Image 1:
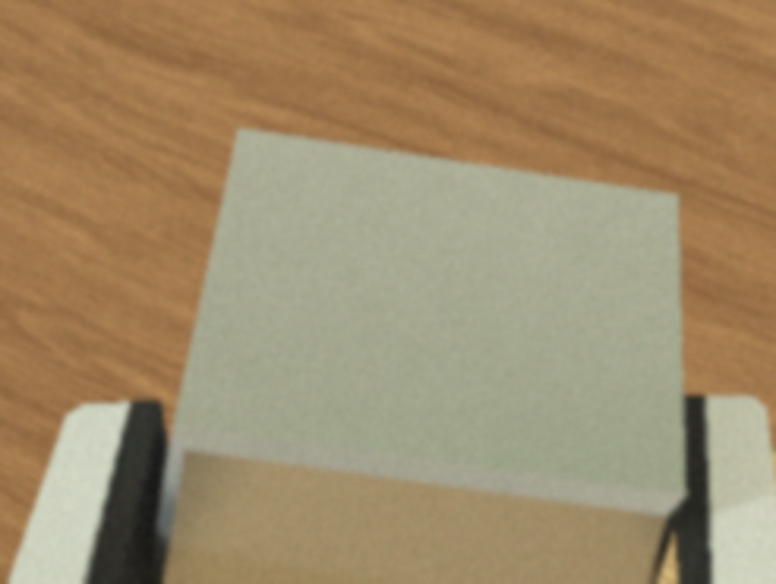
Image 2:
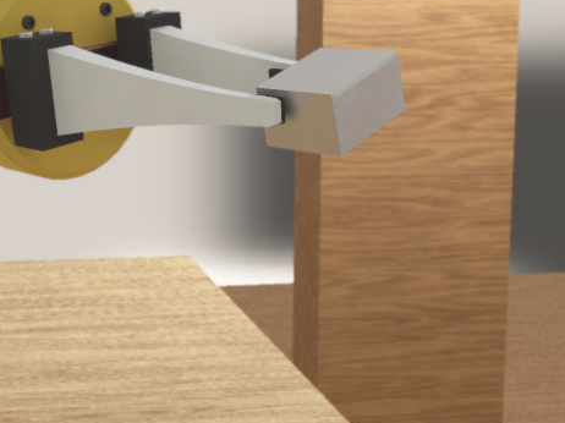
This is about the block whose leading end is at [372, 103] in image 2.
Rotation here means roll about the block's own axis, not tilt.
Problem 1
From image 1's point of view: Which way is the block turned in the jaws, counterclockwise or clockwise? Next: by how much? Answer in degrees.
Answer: Clockwise, 12°
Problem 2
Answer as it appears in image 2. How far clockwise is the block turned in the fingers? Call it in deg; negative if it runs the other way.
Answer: -12
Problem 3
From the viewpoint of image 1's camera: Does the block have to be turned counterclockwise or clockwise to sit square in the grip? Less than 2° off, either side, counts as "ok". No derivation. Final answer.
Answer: Counterclockwise
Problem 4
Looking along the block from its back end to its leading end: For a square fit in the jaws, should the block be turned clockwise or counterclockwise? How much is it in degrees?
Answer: Counterclockwise, 12°
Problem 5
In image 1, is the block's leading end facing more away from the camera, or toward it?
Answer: Away
